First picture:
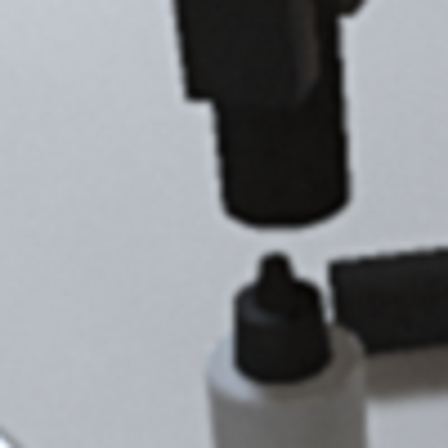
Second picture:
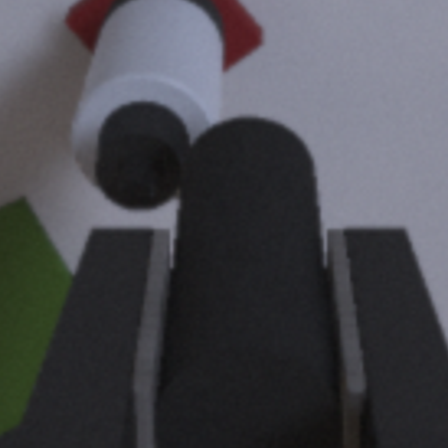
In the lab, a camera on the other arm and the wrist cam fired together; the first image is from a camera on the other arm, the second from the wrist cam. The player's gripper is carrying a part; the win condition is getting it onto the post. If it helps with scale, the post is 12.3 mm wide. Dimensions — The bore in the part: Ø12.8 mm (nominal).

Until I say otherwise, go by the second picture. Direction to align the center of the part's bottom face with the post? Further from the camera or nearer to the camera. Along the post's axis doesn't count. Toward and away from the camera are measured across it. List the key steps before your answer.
The second picture: leading end at (248, 176), post at (134, 194)
The first picture: leading end at (286, 199), post at (274, 259)
Let g be the gap along the axis, d the offset away from the second picture's camera, and s the offset to the right in the second picture
s ≈ 13.5 mm
In the second picture it looks -4.4 mm out along the axis: 0.5 g + 0.86 d - 0.08 s = -4.4
In the first picture it looks 7.2 mm out along the axis: 0.86 g - 0.21 d + 0.46 s = 7.2
Solving: g = 0.2 mm, d = -4.0 mm
So: Further
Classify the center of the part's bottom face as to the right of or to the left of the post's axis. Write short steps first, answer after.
Leading end at (248, 176), post at (134, 194)
Gap along the axis ≈ 0.1 mm
Pushed straight on, it lands at (248, 175)
Its miss has a component of 111.6 px to the right
Scale that way ≈ 8.25 px/mm
Offset = 111.6 / 8.25 = 13.5 mm
So: Right
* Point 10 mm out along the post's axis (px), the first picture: (268, 185)
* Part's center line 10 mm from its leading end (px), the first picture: (280, 128)
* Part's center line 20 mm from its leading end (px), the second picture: (248, 268)
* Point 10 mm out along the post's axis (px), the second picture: (126, 238)
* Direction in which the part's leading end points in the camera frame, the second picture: [0.00, -0.31, 0.95]
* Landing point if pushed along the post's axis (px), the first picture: (286, 201)
